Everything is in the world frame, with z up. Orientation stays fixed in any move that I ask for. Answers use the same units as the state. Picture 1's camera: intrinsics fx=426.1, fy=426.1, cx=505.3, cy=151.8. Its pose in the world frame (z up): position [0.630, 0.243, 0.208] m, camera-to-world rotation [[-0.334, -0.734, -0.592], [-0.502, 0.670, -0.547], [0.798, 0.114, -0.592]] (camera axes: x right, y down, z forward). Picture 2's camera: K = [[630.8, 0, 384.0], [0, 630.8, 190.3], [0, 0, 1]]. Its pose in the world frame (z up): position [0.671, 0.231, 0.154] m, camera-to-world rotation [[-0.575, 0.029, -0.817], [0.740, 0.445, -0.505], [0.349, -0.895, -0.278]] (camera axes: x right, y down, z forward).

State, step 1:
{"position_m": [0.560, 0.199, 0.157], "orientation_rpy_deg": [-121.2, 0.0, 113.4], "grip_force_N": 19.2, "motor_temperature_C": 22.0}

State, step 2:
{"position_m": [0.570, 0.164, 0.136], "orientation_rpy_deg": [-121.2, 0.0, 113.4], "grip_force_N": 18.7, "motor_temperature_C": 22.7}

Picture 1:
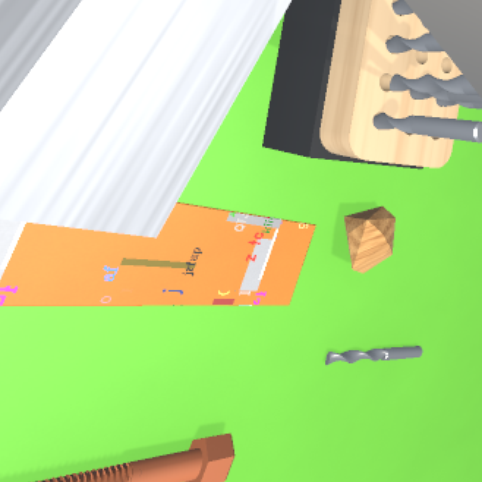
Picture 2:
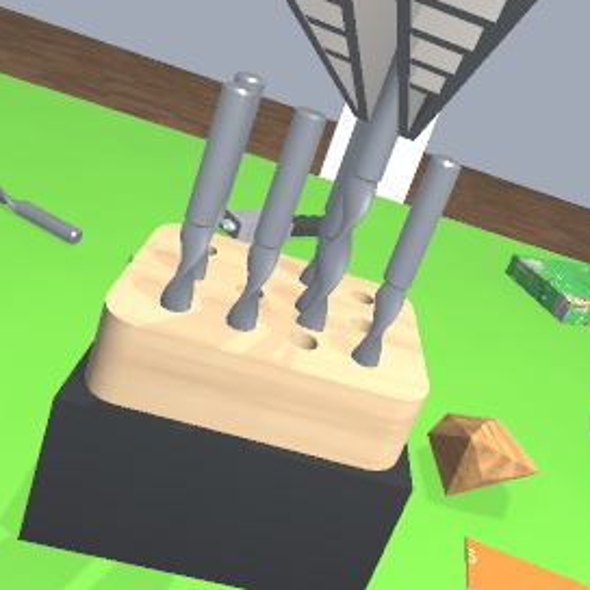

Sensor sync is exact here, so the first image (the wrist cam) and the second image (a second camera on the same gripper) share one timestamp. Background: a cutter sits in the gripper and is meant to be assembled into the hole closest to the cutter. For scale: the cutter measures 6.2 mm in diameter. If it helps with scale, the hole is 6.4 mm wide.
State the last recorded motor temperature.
22.7 C
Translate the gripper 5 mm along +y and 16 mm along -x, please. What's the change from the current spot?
[-0.016, 0.005, 0.000]
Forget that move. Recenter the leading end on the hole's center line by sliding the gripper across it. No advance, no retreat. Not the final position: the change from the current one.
[0.000, 0.000, 0.000]
